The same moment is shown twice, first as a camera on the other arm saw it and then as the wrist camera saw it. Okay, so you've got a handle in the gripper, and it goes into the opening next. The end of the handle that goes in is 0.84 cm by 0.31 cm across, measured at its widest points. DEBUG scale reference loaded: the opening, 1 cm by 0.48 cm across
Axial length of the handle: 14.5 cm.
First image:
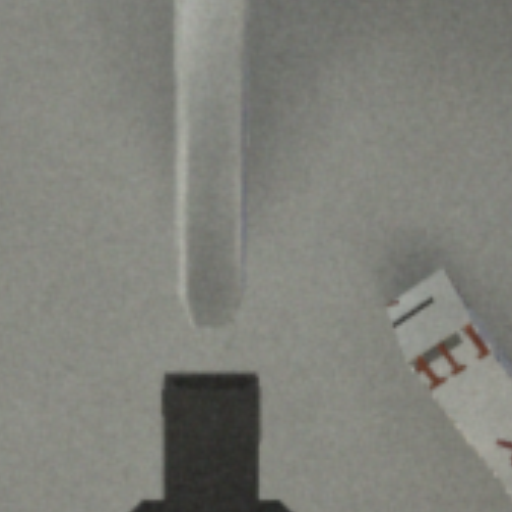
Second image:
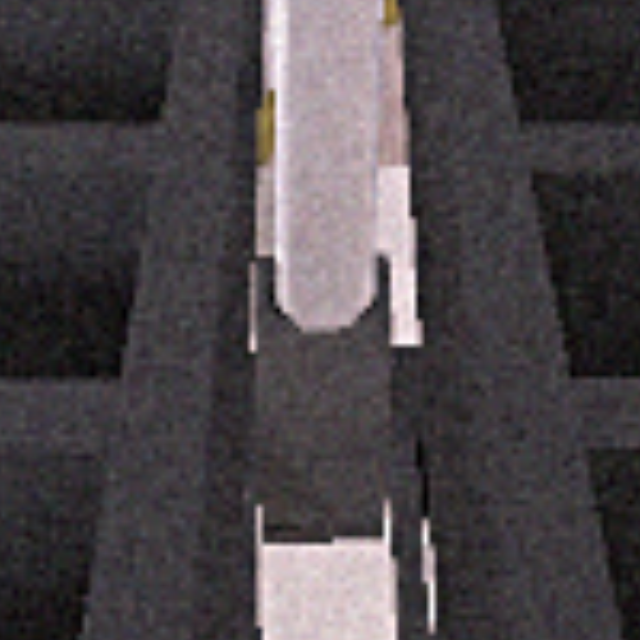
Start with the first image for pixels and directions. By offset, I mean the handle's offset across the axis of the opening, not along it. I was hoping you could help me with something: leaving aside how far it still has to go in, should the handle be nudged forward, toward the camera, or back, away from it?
back
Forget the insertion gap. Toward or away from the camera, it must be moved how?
Away from the camera
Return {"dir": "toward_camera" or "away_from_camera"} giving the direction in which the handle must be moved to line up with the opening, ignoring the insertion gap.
{"dir": "away_from_camera"}
